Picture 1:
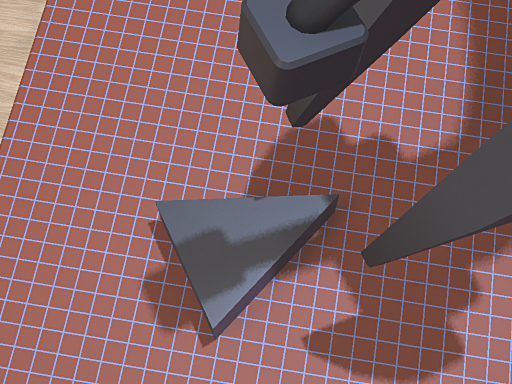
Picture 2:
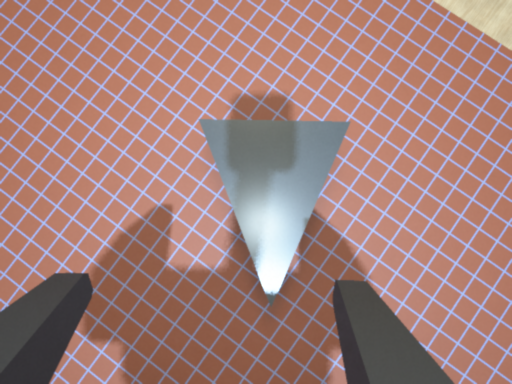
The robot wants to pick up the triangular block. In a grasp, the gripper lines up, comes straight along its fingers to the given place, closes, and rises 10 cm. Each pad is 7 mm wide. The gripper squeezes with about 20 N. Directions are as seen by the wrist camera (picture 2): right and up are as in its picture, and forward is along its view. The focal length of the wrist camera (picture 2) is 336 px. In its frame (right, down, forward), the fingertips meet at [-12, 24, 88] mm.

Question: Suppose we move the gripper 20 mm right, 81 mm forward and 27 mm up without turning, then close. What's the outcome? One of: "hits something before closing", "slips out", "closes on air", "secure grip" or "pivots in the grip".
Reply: secure grip

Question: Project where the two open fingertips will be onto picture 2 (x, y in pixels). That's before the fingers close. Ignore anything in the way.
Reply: [209, 185] and [336, 188]

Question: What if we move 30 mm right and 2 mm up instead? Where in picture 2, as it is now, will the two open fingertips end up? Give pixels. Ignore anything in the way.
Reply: [203, 275] and [447, 282]

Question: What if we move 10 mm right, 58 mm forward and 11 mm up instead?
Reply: [179, 220] and [326, 224]

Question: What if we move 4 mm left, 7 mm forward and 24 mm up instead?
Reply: [89, 191] and [313, 196]

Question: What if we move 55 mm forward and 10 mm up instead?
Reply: [153, 224] and [303, 228]
